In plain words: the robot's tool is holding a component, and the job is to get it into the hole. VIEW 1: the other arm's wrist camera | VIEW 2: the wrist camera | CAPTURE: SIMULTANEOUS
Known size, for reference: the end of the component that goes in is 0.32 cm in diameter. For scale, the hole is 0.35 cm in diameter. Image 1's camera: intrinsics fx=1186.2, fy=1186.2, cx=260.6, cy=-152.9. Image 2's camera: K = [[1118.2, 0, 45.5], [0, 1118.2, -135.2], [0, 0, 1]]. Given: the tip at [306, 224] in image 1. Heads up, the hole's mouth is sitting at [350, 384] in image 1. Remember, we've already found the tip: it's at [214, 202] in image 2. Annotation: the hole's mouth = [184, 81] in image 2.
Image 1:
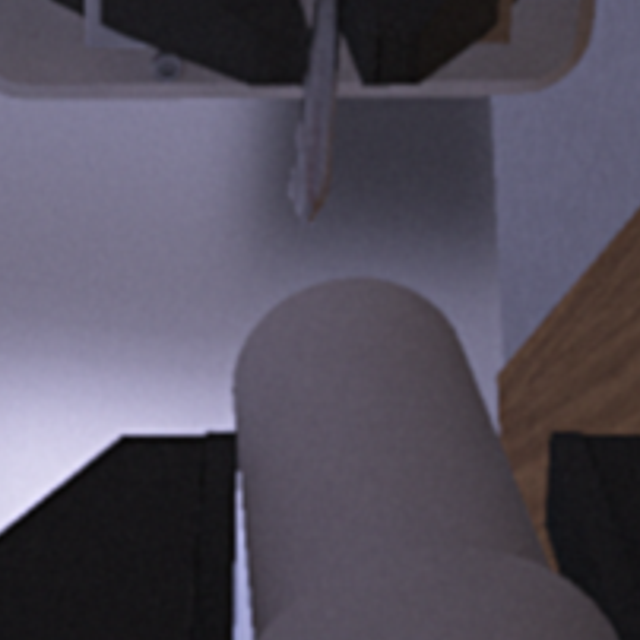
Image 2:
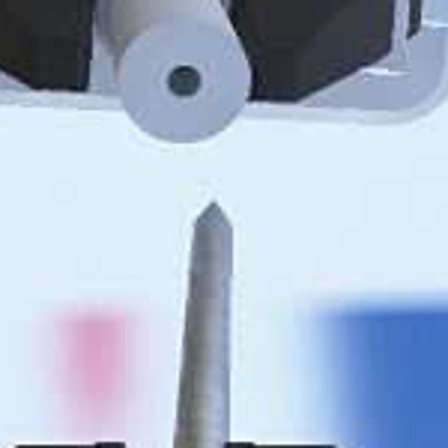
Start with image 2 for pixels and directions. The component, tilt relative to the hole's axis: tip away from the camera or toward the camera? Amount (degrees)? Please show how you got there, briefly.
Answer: Tip at [214, 202]
20 mm back along its center line: [206, 339]
If it were straight, that would be at [258, 351]
The difference has a component of 22.3 px toward the camera
At about 13.7 px/mm, that's 22.3 / 13.7 = 1.6 mm
Its back end leans asin(1.6 / 20) = 5° that way, so its tip points away from the camera
Answer: away, 5°
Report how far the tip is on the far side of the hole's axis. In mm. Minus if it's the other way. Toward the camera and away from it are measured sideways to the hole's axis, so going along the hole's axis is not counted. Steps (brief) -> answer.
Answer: Image 2: tip at [214, 202], hole at [184, 81]
Image 1: tip at [306, 224], hole at [350, 384]
Let g be the gap along the axis, d the offset away from image 2's camera, and s the offset to the right in image 2
s ≈ -0.6 mm
In image 2 it looks 10.1 mm out along the axis: 0.39 g + 0.92 d + 0.01 s = 10.1
In image 1 it looks 11.3 mm out along the axis: 0.61 g - 0.68 d + 0.41 s = 11.3
Solving: g = 21.2 mm, d = 2.0 mm
Answer: 2.0
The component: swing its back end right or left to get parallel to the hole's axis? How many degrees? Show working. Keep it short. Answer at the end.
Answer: Tip at [214, 202]
20 mm back along its center line: [206, 339]
If it were straight, that would be at [258, 351]
The difference has a component of 46.0 px left
At about 15.23 px/mm, that's 46.0 / 15.23 = 3.0 mm
Its back end leans asin(3.0 / 20) = 9° that way, so its tip points right
Answer: right, 9°
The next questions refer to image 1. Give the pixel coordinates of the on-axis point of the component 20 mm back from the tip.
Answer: [318, 105]
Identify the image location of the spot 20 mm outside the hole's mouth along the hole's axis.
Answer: [309, 207]
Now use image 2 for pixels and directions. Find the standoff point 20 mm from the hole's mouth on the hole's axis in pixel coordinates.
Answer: [212, 172]
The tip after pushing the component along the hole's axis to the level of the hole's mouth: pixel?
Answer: [183, 101]
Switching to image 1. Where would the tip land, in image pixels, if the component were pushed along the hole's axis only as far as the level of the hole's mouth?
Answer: [348, 416]
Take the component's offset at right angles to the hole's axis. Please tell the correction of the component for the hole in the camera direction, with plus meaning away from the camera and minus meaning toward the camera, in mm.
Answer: -2.1 mm
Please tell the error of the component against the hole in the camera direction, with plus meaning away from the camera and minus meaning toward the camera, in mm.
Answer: +2.1 mm
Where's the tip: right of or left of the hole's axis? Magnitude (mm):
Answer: left, 0.5 mm
